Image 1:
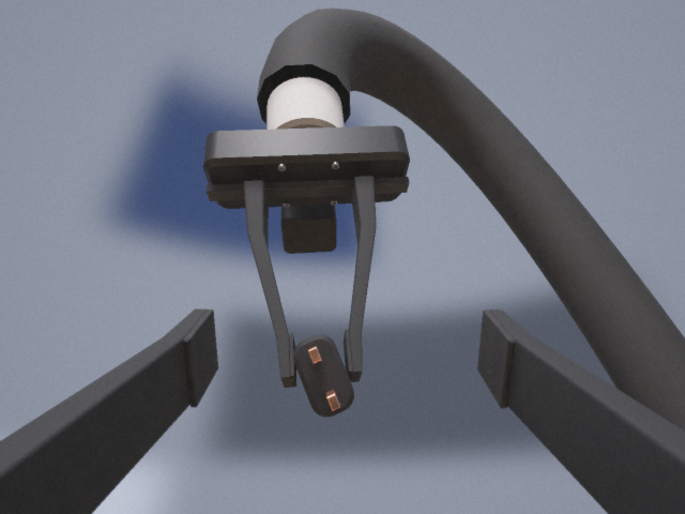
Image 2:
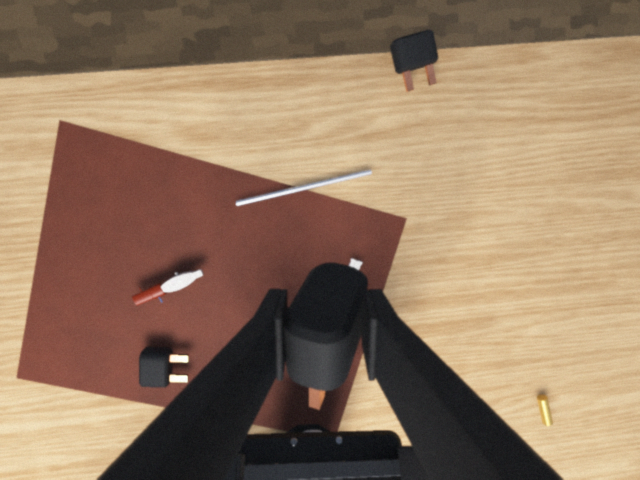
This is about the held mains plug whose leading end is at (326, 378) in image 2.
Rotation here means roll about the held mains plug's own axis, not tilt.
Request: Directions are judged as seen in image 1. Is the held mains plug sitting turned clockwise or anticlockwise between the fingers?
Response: anticlockwise
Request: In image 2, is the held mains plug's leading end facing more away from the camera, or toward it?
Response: away
